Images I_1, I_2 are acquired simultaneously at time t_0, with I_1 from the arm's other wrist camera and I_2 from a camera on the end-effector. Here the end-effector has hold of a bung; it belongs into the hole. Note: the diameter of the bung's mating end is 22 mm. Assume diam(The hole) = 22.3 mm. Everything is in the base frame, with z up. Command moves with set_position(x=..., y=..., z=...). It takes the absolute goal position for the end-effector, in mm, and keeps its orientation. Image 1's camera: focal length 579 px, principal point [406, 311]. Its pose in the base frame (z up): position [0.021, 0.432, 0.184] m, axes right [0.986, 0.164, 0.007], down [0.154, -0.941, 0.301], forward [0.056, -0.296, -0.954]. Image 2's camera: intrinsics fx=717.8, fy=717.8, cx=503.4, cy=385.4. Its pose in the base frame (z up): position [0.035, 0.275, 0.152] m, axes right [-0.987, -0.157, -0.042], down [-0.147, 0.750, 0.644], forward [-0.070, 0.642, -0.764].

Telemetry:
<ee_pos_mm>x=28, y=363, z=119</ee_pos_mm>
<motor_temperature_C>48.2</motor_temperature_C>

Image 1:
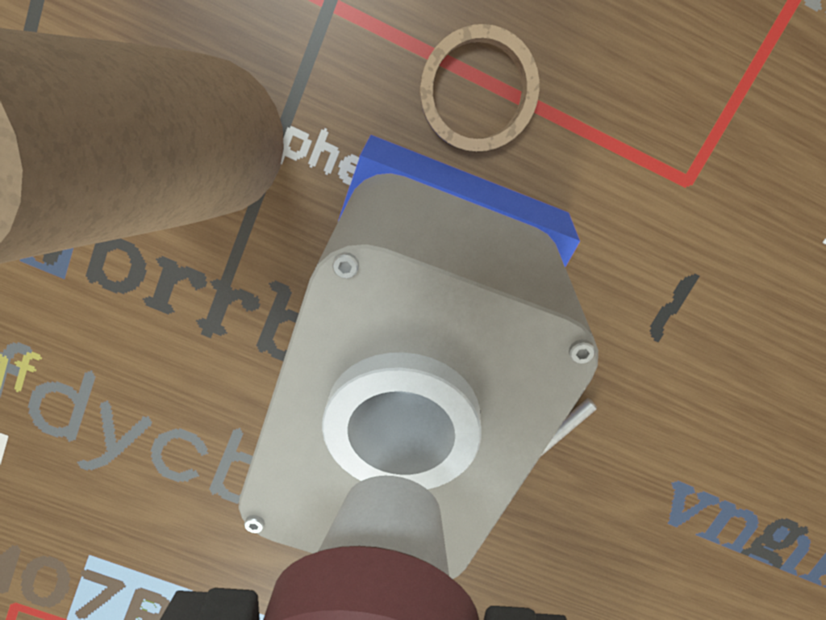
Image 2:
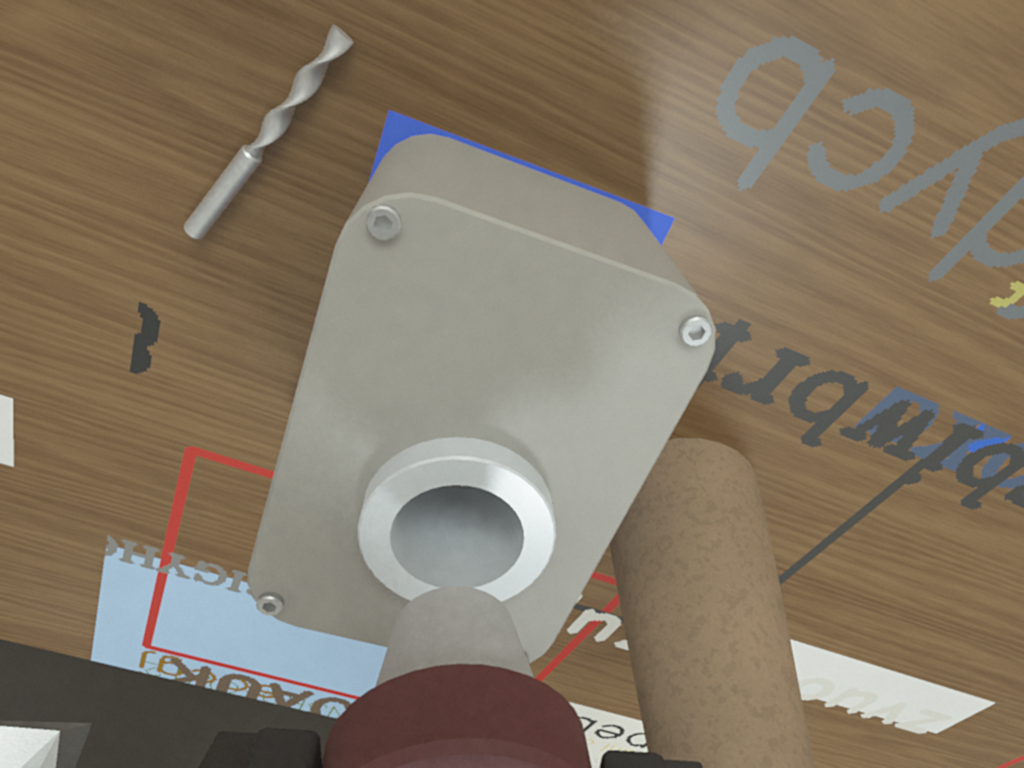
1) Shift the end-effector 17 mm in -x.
set_position(x=11, y=363, z=119)
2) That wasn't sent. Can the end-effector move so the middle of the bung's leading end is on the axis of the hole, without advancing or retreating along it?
set_position(x=28, y=363, z=119)
